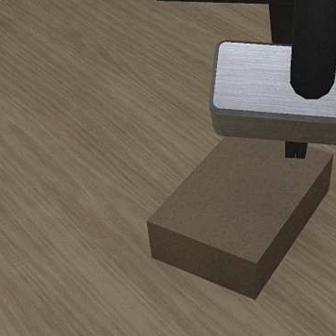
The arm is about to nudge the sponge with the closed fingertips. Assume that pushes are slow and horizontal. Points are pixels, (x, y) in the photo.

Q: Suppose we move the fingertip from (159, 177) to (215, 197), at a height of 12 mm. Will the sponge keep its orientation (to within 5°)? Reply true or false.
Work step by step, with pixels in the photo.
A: In the photo, it goes mostly right.
The center of mass is at (244, 204).
The push's line passes through the center of mass.
Pushing right, through the center of mass, slides it with almost no turn.
Answer: true
